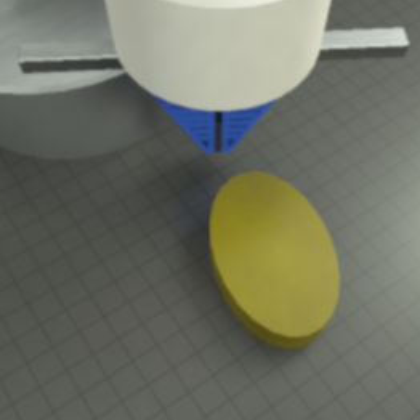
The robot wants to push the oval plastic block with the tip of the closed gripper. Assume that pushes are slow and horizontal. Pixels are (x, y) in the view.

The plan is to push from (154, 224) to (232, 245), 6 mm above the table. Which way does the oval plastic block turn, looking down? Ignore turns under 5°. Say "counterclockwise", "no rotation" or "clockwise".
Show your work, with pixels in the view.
In the view, it goes mostly right.
The center of mass is at (271, 256).
The push's line passes through the center of mass.
Pushing right, through the center of mass, slides it with almost no turn.
Answer: no rotation
